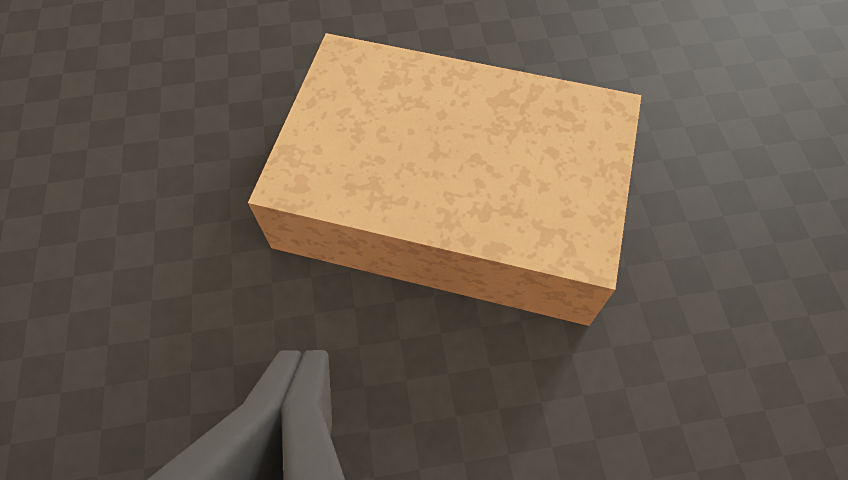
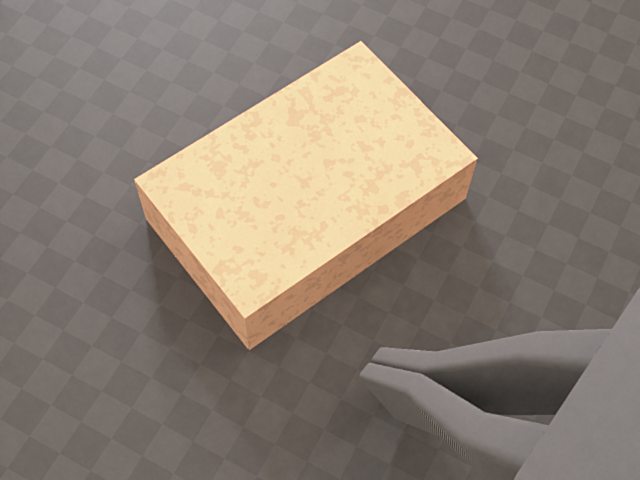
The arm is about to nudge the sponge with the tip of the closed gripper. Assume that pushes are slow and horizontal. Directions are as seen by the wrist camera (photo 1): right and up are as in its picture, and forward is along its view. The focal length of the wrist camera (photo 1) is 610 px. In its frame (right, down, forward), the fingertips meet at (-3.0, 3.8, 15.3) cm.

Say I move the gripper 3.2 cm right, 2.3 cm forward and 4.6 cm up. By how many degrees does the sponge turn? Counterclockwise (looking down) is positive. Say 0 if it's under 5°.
0
